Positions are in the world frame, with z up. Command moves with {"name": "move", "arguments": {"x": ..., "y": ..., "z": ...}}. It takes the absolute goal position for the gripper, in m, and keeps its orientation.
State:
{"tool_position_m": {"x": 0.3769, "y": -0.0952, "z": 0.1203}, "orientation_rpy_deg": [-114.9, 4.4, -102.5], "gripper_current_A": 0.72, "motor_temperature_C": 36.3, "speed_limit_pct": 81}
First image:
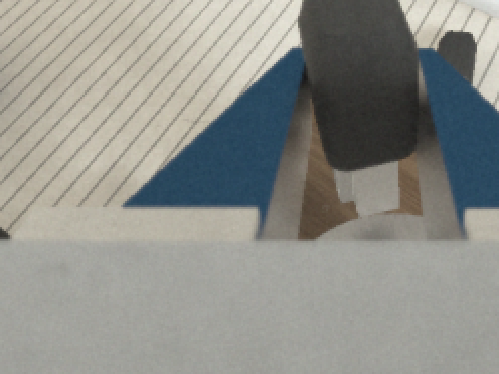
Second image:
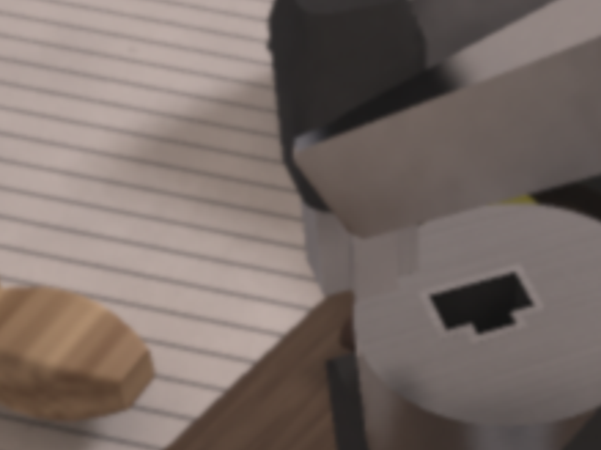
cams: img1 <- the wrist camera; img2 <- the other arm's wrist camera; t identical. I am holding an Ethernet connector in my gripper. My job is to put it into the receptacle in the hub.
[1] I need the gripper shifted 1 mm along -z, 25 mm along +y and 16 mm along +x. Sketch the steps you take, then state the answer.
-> Now at {"x": 0.3769, "y": -0.0952, "z": 0.1203}
Move by {"x": 0.0160, "y": 0.0250, "z": -0.0010}
x: 0.3769 + 0.0160 = 0.3929
y: -0.0952 + 0.0250 = -0.0702
z: 0.1203 - 0.0010 = 0.1193
Answer: {"name": "move", "arguments": {"x": 0.3929, "y": -0.0702, "z": 0.1193}}
